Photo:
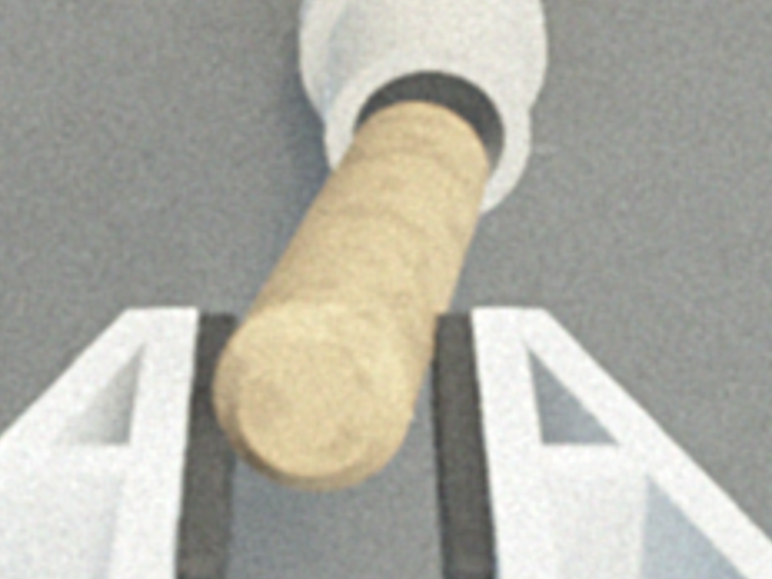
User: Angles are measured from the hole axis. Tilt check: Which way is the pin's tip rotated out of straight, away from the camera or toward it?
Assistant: The tip is rotated 17° away from the camera.

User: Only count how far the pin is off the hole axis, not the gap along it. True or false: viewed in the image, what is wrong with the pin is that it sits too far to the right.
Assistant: False

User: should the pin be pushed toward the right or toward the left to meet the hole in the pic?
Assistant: toward the right

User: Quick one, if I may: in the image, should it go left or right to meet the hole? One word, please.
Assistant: right

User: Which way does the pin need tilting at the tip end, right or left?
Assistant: Left

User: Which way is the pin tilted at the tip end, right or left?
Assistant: Right
